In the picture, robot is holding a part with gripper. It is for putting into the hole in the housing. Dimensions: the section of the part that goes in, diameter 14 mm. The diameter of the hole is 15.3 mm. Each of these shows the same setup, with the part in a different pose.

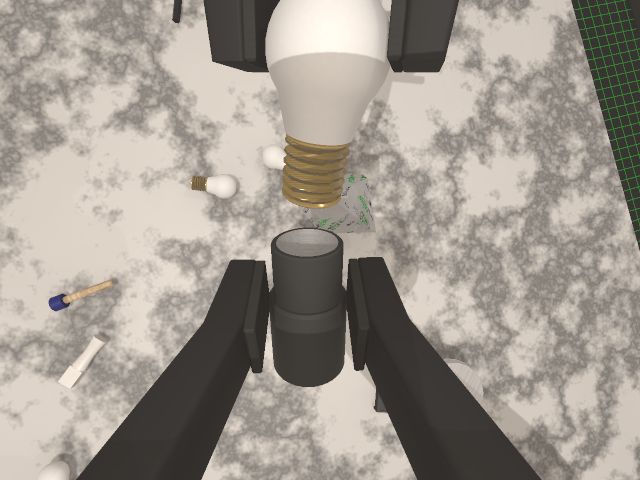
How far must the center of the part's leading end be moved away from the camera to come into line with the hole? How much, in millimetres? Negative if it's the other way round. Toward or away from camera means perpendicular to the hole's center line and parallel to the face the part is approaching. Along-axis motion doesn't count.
1.2
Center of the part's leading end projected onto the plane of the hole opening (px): x=311, y=243
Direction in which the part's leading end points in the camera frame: [-0.12, 0.83, 0.54]

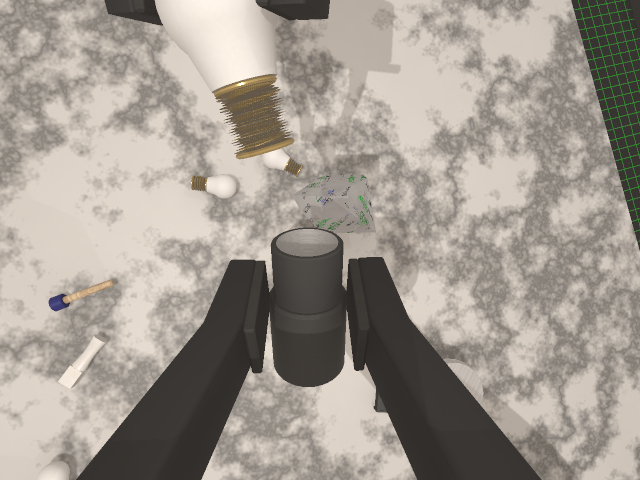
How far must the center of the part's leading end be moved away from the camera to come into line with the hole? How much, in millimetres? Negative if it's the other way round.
-2.1
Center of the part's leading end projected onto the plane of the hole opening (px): x=271, y=239
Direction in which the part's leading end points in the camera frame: [0.26, 0.90, 0.35]
